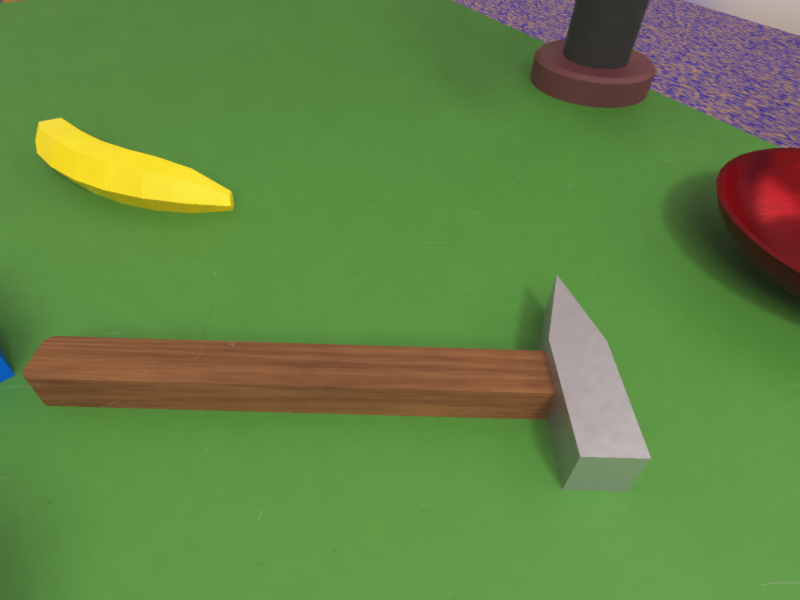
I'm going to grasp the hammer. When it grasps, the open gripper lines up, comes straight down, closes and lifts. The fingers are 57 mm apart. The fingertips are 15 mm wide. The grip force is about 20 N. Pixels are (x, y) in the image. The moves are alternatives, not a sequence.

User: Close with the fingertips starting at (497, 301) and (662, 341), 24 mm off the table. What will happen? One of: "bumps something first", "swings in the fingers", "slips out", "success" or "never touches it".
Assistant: never touches it

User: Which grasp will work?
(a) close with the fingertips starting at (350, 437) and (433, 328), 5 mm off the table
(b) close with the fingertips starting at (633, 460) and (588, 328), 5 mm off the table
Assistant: (a)

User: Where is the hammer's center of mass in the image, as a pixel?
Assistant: (542, 386)

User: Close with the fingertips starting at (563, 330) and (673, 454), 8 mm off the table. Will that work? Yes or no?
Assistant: No

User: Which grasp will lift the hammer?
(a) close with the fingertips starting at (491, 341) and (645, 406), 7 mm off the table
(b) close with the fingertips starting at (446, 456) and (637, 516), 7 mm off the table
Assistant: (a)

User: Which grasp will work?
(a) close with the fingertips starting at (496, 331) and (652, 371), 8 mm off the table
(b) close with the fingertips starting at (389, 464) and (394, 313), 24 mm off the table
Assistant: (a)
